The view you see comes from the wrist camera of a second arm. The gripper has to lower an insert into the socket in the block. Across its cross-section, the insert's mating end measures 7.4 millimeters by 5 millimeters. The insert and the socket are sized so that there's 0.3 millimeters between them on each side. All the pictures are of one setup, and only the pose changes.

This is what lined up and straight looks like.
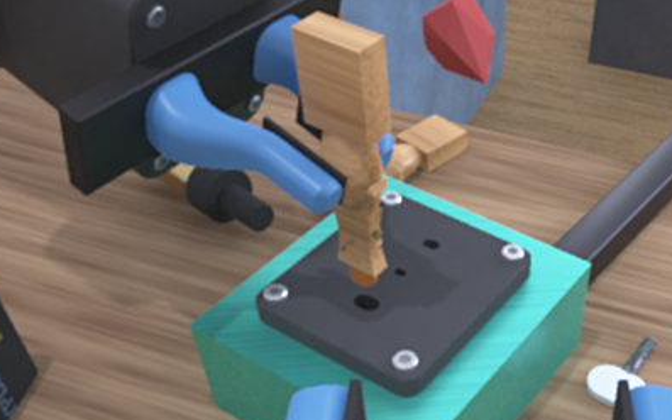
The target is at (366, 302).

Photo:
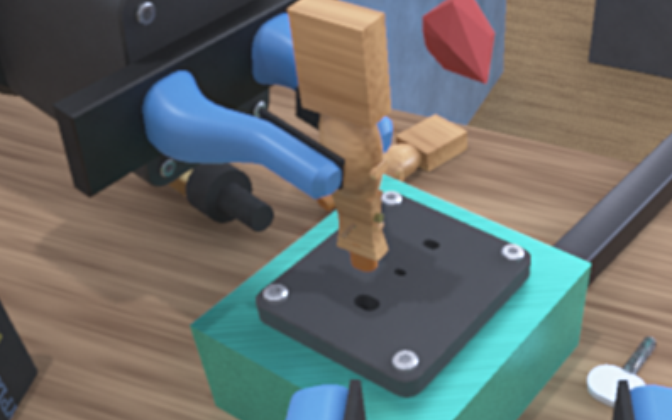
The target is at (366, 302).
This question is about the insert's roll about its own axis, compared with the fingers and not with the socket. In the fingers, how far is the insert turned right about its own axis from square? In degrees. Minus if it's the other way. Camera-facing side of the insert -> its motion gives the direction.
6

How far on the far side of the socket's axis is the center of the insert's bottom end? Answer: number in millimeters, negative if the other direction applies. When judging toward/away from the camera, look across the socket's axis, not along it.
1.2

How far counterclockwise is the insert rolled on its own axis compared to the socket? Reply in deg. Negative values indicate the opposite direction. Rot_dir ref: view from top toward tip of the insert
6

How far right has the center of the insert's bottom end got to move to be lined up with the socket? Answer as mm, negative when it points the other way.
-0.5

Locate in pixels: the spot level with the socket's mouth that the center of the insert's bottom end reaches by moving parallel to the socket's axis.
(368, 299)

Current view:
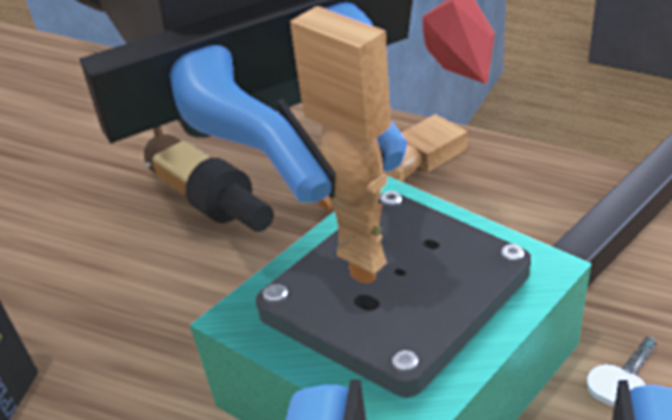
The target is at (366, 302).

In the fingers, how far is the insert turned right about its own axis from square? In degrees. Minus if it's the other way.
20

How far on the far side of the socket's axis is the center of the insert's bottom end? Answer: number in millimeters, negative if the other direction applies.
0.1

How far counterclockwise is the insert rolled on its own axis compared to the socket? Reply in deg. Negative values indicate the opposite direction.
0

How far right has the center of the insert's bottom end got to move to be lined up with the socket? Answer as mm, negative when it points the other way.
0.1

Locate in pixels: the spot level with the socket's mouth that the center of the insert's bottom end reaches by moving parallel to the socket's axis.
(366, 302)

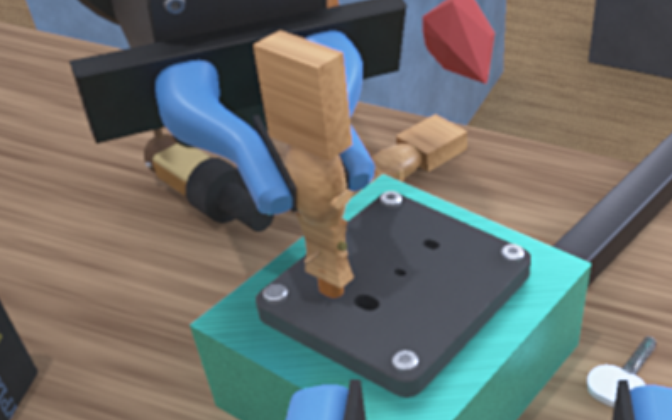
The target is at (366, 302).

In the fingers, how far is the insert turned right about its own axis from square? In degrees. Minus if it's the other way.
27

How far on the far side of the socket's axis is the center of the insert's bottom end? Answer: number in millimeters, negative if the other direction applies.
4.0

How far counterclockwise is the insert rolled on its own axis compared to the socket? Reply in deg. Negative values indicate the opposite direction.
0

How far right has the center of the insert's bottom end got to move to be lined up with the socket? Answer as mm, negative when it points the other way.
9.2

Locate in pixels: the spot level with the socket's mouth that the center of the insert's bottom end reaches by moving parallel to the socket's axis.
(332, 296)

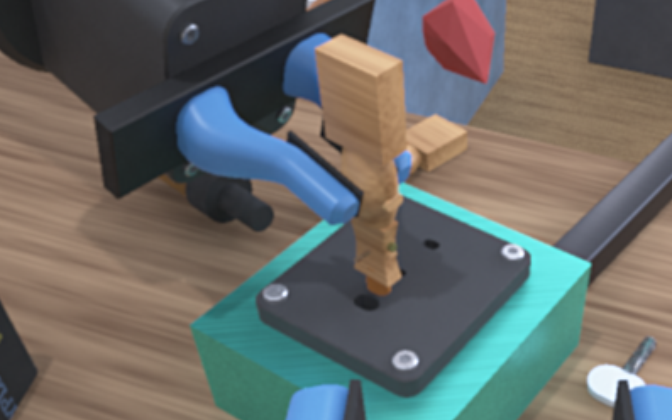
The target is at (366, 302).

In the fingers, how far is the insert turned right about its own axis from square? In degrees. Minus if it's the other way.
0

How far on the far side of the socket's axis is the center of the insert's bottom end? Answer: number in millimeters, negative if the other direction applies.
4.2

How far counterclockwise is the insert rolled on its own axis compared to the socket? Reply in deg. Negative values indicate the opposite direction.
-4

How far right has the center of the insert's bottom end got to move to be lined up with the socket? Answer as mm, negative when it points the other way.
-3.9

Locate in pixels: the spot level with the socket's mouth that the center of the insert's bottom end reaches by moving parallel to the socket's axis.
(379, 291)

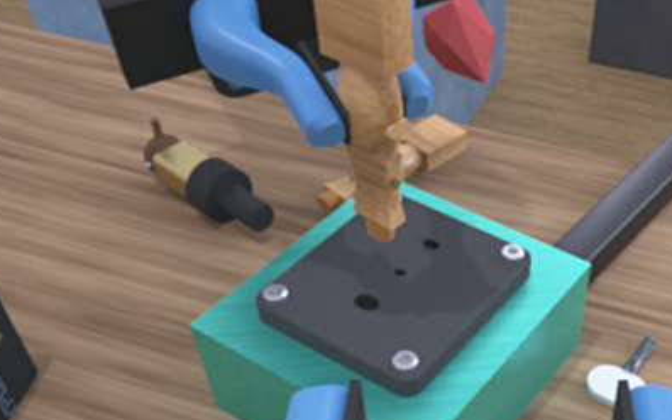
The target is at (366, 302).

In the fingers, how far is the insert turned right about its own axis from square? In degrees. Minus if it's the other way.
23

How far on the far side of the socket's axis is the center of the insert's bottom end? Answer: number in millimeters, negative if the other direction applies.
-4.7

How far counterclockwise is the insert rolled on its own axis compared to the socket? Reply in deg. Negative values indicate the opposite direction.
-4

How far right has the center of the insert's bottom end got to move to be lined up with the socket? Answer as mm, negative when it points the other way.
-5.5

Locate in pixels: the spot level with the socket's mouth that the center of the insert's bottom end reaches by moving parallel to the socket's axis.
(387, 312)

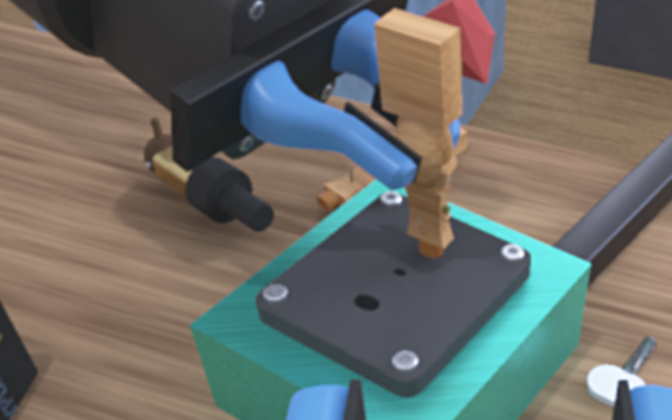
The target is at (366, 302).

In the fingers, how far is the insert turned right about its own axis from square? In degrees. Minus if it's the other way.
3

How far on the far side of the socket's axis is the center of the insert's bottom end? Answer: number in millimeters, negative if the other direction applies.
19.8

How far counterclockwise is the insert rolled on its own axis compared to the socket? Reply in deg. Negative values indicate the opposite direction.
3

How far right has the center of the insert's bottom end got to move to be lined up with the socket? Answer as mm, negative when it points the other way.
-19.4

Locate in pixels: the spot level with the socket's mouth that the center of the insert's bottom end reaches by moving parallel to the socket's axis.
(431, 253)

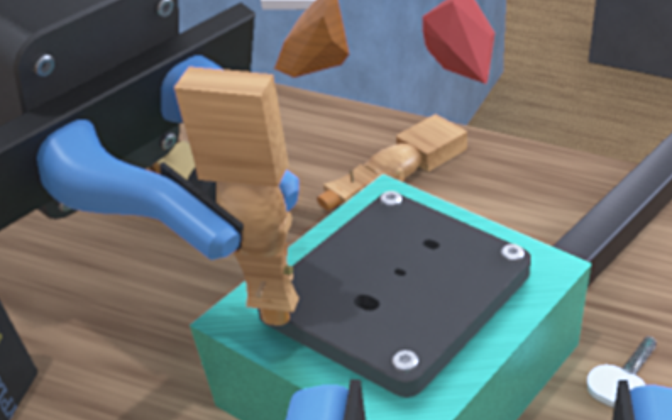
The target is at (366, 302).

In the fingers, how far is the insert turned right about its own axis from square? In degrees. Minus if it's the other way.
26

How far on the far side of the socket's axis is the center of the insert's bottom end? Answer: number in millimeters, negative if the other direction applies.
-2.7

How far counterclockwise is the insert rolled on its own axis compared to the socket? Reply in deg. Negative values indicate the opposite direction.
26

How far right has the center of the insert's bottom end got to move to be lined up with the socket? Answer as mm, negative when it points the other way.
24.9

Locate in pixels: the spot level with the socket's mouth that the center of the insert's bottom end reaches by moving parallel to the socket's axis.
(276, 322)
